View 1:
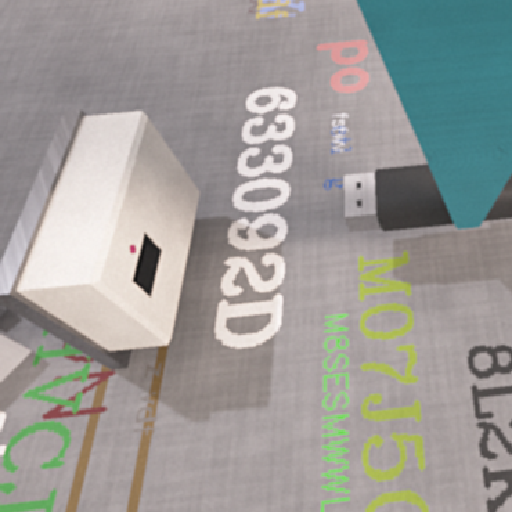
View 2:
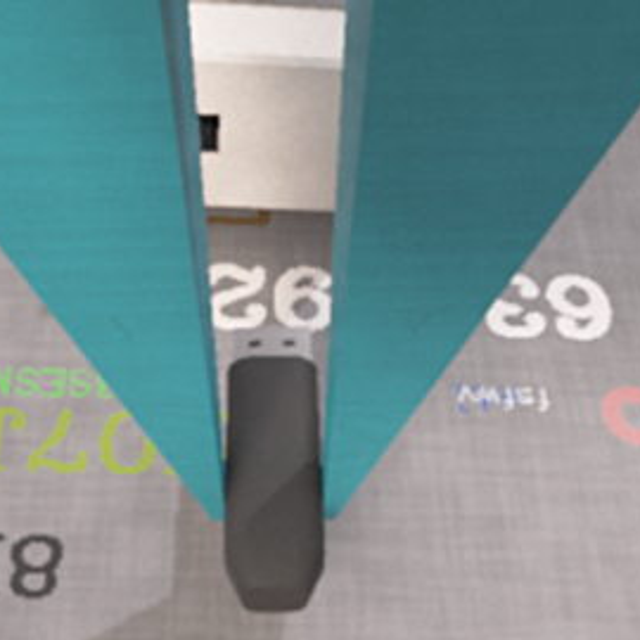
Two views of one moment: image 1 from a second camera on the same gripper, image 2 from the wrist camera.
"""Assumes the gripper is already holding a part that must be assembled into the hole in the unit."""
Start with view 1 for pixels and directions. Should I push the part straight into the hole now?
No. Turn the part 5 degrees clockwise, as seen from its rear end. Shift the part 9.8 mm down in the image and 14.0 mm closer to the camera. Then push it straight in.

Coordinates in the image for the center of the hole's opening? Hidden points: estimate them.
(147, 264)

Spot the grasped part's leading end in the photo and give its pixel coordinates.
(346, 204)

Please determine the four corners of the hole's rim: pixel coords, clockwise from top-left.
(144, 231), (161, 250), (150, 297), (132, 281)

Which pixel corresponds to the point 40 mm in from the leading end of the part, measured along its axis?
(501, 188)

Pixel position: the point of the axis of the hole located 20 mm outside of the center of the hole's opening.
(235, 255)

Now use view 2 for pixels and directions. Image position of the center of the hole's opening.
(184, 132)

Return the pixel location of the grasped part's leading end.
(271, 341)

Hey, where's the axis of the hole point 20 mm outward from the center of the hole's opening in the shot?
(180, 208)

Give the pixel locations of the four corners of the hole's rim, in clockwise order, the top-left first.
(148, 110), (220, 114), (219, 153), (150, 150)

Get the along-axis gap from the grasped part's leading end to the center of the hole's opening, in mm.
44.3 mm

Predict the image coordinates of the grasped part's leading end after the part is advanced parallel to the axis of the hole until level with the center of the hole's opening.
(270, 163)

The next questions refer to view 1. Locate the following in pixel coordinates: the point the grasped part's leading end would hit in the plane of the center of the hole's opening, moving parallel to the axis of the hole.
(172, 221)
